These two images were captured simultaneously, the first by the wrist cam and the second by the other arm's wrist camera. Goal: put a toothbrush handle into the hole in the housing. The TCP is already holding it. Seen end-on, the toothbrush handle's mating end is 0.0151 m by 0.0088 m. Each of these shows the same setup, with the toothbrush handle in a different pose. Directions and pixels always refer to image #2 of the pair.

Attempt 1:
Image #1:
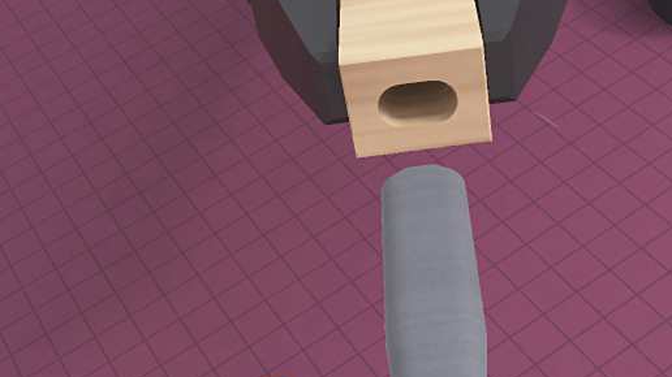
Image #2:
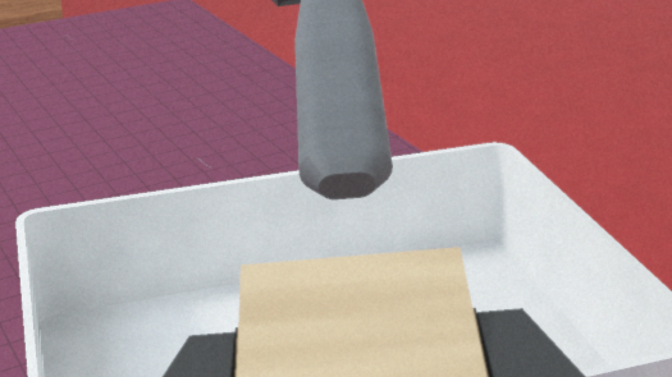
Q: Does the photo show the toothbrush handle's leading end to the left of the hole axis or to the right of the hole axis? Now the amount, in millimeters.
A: Right, 0.4 mm
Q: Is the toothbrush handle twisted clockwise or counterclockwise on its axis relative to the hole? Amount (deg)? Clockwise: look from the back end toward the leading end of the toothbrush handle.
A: 0.0°
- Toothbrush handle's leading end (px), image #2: (347, 186)
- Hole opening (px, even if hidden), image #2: (355, 312)

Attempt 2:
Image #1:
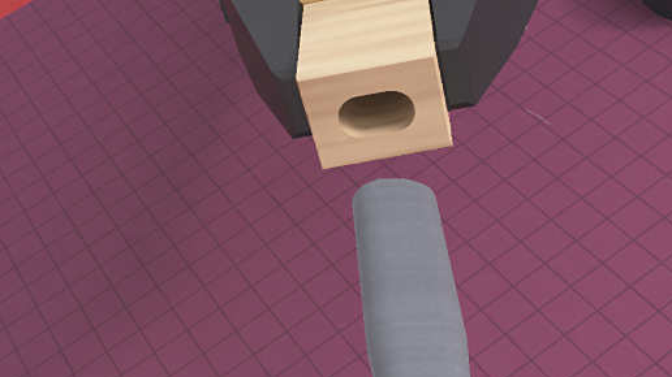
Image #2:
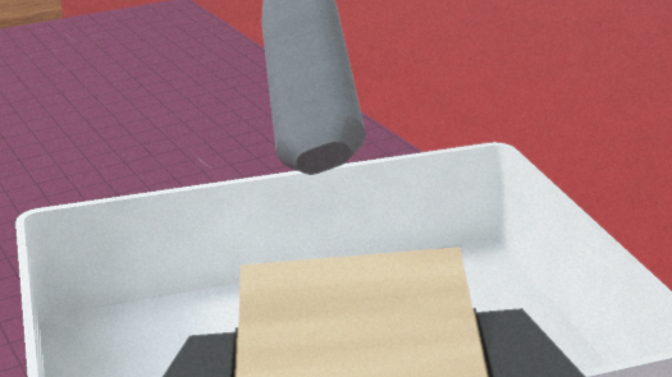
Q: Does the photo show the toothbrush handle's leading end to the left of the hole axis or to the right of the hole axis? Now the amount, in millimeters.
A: Left, 3.0 mm
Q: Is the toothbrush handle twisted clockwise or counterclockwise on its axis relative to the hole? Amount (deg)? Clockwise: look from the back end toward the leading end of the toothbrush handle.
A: Clockwise, 15.8°
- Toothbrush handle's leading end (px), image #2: (323, 158)
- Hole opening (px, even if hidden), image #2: (355, 312)

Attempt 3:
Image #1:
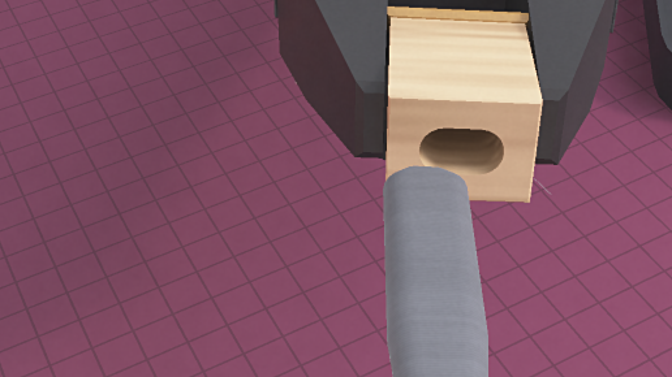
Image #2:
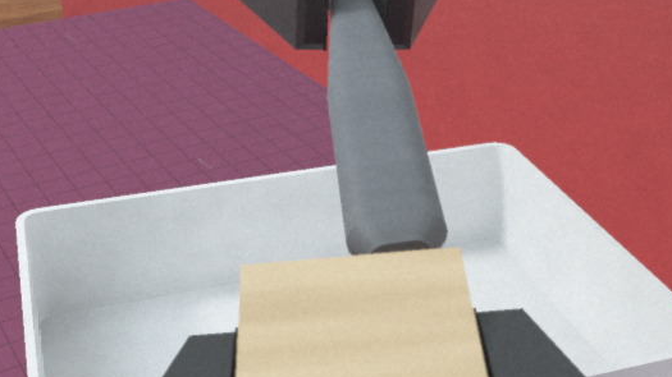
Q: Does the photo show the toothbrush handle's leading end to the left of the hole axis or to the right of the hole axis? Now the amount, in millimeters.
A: Right, 7.2 mm
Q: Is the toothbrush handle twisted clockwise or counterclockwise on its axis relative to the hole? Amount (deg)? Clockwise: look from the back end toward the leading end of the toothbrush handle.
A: Clockwise, 2.1°
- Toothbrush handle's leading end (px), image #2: (400, 256)
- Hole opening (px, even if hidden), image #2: (355, 312)
